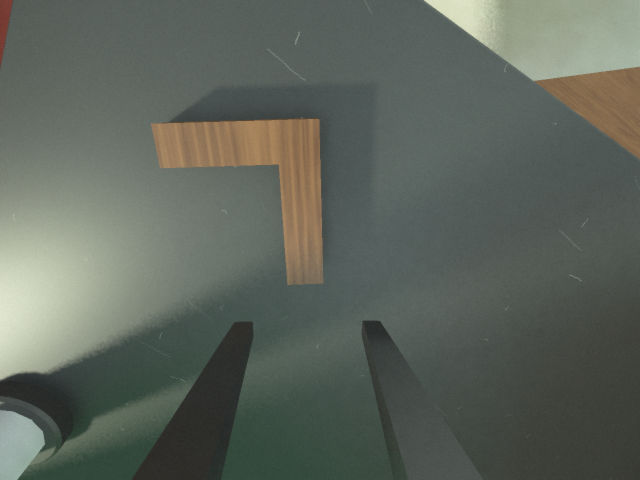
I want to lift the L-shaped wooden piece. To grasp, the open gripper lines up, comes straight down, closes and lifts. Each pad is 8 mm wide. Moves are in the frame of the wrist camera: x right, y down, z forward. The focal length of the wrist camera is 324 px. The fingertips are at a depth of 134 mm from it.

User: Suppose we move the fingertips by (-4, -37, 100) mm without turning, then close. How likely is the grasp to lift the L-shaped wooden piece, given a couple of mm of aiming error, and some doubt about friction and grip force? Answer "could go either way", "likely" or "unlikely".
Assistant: could go either way

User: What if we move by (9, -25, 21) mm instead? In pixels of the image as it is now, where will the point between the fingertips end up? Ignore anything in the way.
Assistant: (327, 263)

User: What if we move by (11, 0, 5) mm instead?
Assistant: (334, 324)
